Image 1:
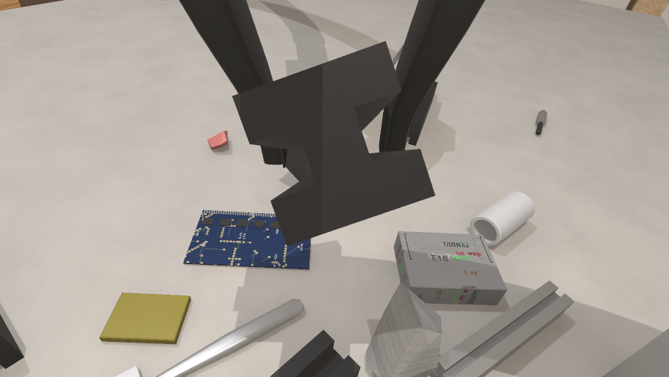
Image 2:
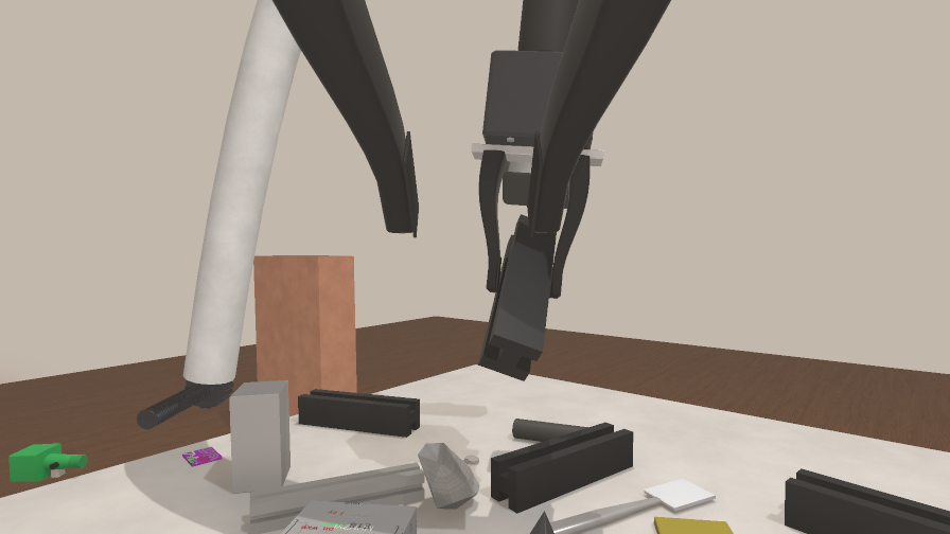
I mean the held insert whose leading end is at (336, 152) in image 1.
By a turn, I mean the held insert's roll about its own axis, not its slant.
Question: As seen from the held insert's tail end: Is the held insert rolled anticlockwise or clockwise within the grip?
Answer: Anticlockwise
